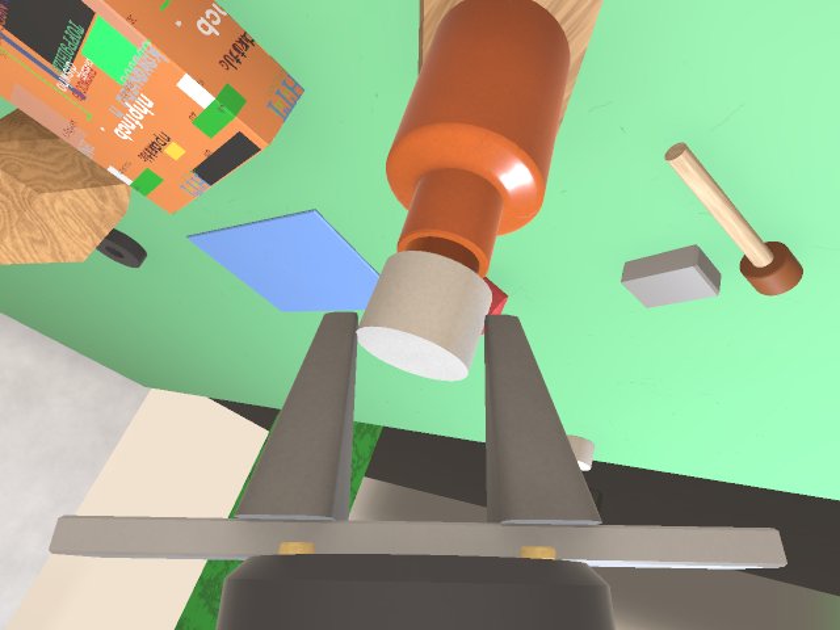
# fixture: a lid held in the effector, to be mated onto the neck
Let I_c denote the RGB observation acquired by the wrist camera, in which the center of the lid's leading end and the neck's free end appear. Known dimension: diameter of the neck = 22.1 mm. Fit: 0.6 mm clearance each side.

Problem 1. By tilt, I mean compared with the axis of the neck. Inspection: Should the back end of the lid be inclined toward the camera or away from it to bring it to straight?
The back end should be inclined 4° toward the camera.
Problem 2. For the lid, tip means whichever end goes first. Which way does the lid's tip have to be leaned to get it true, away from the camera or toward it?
Away
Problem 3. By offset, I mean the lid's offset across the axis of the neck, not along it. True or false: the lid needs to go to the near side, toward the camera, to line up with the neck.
True
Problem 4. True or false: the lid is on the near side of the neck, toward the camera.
False
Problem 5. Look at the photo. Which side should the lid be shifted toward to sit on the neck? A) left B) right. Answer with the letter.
A
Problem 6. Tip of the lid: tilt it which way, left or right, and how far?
4° to the left
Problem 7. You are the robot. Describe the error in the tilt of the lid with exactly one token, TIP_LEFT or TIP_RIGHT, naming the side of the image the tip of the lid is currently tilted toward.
TIP_RIGHT
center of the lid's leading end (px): [438, 282]
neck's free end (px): [441, 260]
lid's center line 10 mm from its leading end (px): [424, 320]
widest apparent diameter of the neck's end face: 91 px
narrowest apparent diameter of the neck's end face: 49 px
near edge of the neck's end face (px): [448, 235]
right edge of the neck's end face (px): [485, 273]
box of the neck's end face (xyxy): [398, 232, 486, 285]
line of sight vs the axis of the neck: 58°
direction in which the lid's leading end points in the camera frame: [0.33, -0.87, 0.38]
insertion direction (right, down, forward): [0.25, -0.86, 0.44]
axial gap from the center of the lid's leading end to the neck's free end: 5 mm
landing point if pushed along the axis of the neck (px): [443, 265]
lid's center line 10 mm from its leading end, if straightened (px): [427, 320]
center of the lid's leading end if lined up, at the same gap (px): [436, 278]
